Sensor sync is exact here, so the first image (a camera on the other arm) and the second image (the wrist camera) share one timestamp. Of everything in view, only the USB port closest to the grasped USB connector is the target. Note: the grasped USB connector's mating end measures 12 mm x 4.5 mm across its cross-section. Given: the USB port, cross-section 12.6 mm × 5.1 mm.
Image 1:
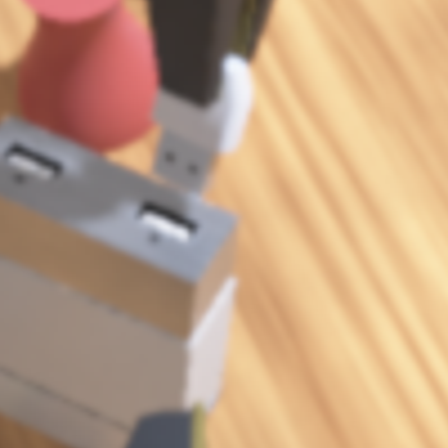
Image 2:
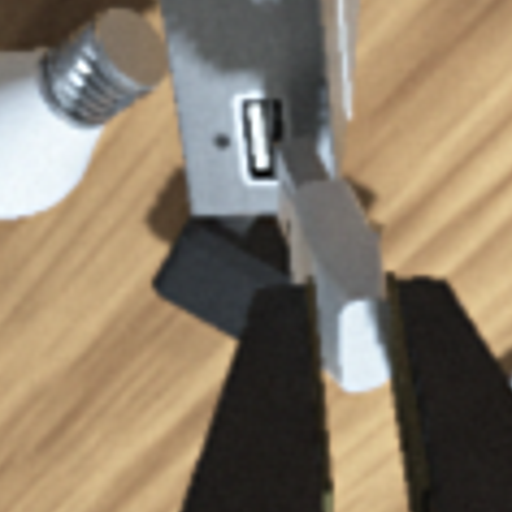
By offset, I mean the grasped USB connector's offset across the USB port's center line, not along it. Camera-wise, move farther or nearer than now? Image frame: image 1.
Nearer
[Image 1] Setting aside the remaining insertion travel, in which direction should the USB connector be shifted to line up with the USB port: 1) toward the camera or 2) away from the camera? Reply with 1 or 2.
1
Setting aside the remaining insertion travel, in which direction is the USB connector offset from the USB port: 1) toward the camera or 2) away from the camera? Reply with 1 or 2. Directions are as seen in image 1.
2
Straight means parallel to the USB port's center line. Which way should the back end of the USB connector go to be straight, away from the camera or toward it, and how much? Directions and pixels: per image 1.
Toward the camera, 17 degrees.
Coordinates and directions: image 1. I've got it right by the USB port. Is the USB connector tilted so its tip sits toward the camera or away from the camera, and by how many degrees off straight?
Tip toward the camera, 17°
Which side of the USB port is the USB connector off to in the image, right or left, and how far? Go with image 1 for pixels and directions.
Right, 2.0 mm
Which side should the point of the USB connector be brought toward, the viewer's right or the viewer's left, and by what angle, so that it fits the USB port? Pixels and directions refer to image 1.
The viewer's right, 9°
